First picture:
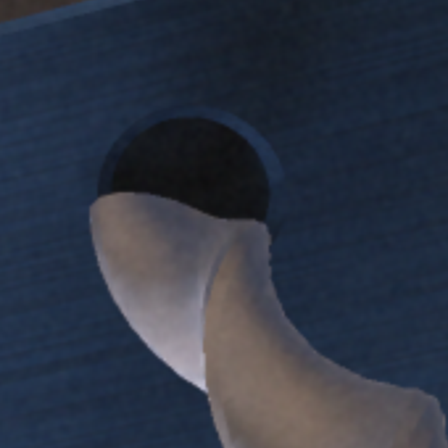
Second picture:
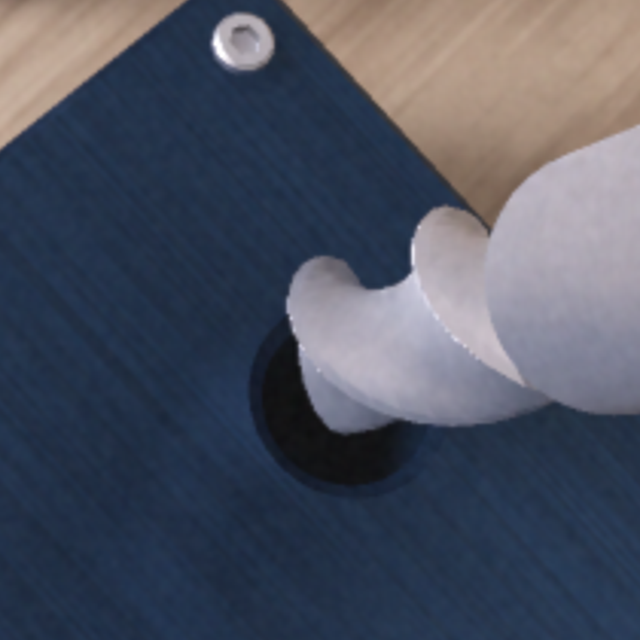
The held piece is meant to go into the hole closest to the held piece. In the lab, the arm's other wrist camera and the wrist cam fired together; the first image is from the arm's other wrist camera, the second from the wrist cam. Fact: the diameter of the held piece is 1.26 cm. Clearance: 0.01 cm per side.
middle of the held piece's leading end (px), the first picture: (162, 232)
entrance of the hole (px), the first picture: (191, 195)
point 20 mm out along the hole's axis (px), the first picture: (218, 255)
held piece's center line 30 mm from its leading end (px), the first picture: (285, 382)
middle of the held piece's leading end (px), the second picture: (337, 345)
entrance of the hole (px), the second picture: (350, 396)
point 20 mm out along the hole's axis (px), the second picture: (421, 325)
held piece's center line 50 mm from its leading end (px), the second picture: (565, 292)
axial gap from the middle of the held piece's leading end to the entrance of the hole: 7.2 mm
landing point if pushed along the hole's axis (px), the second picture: (315, 370)
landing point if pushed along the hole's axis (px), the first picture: (155, 212)

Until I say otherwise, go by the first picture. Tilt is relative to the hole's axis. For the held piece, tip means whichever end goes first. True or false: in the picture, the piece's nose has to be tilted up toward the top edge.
False

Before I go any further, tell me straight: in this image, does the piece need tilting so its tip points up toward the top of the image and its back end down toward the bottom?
No

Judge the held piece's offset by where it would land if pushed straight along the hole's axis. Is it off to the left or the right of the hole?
left

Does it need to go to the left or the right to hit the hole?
right

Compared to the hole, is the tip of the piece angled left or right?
Left.

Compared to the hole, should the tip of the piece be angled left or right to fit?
Right.

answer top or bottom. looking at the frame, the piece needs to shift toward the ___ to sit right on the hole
top

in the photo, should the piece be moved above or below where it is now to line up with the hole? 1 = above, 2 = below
1
